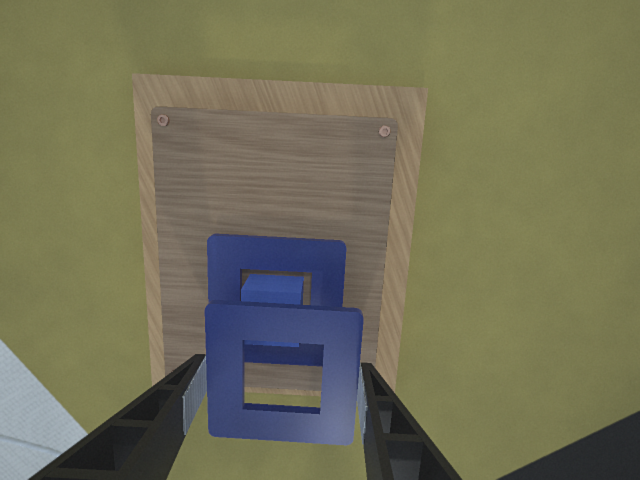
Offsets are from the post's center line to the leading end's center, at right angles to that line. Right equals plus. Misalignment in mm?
10.6 mm
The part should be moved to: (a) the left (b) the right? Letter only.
a
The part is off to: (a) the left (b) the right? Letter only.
b
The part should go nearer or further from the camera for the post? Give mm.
Nearer, 18.3 mm.
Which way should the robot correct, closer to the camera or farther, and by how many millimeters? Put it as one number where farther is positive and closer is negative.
-18.3 mm
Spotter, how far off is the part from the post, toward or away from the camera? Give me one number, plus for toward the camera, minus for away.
-18.3 mm
